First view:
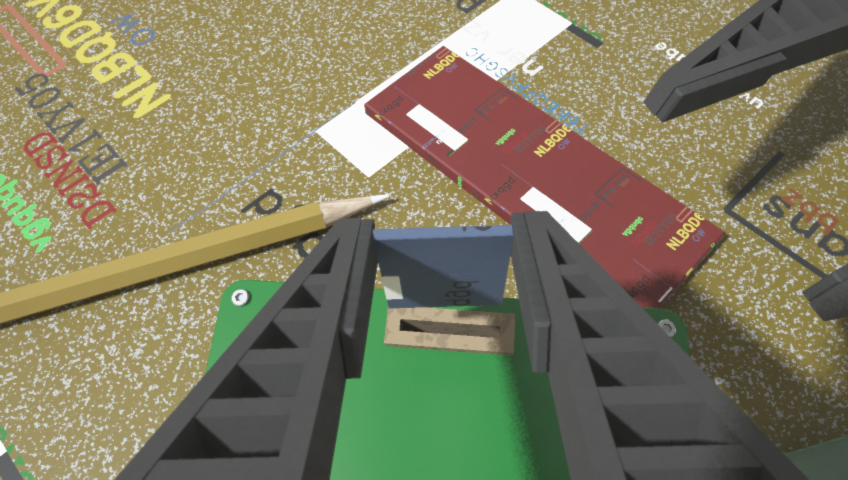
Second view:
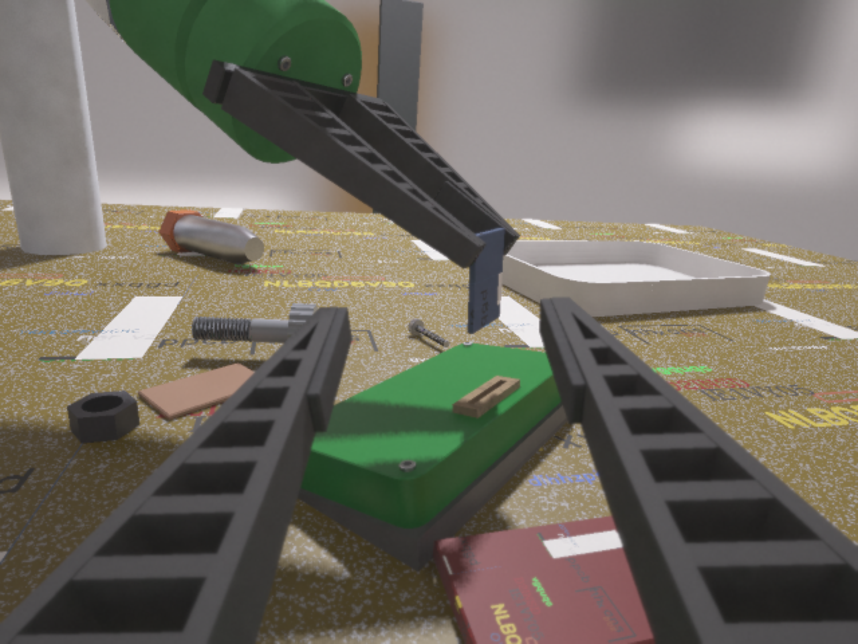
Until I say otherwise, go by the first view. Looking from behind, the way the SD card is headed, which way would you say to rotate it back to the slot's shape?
Clockwise.

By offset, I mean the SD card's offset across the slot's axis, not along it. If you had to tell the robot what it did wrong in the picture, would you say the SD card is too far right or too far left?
I'd say it's too far left.

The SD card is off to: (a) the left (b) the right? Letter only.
a

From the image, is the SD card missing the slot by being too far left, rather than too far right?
Yes

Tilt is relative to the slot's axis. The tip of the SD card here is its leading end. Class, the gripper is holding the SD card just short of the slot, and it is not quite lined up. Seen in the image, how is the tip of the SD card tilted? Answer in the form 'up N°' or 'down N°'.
down 5°

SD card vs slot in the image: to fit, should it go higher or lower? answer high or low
high

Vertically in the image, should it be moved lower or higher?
Higher

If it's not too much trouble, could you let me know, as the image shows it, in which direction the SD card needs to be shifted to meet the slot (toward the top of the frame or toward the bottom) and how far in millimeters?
Toward the top of the frame, 1 mm
